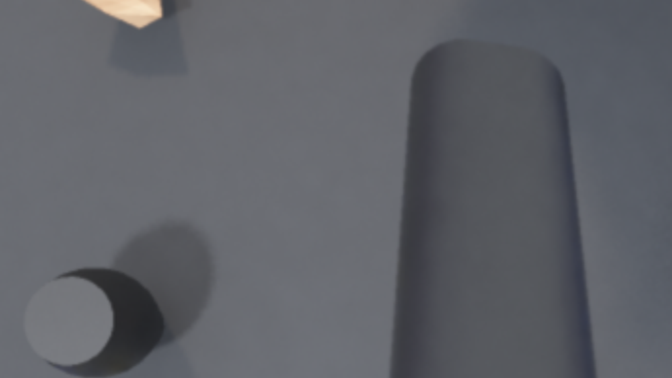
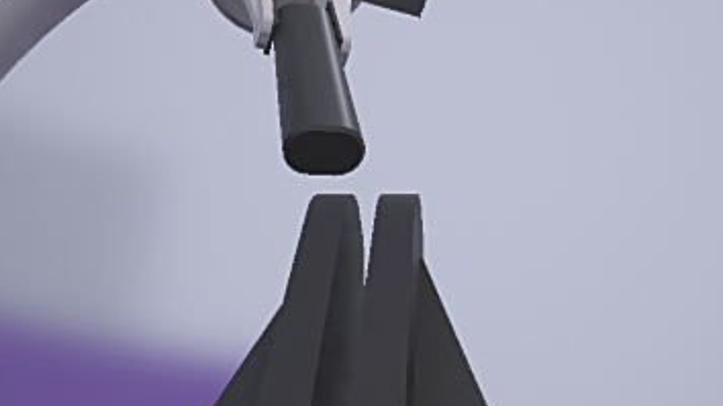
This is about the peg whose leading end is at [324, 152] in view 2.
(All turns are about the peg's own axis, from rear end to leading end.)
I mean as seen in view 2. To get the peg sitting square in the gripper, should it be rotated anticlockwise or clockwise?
clockwise
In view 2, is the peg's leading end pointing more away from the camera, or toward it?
toward
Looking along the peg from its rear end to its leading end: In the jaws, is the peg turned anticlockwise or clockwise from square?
clockwise
